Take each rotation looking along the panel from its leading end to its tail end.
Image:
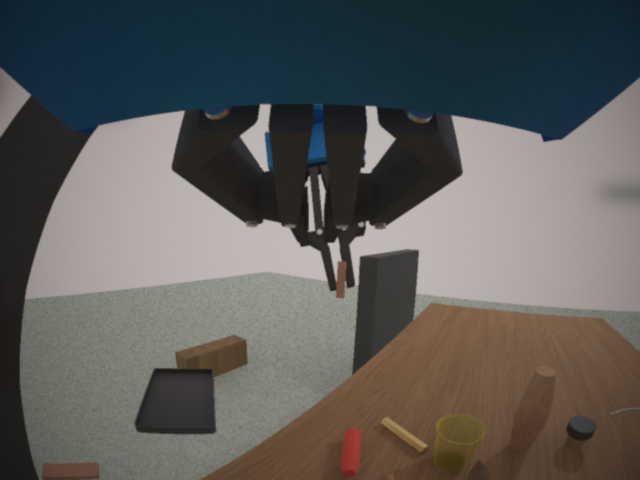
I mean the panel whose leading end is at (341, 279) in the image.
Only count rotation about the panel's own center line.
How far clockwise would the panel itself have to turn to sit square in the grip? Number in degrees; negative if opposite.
-13
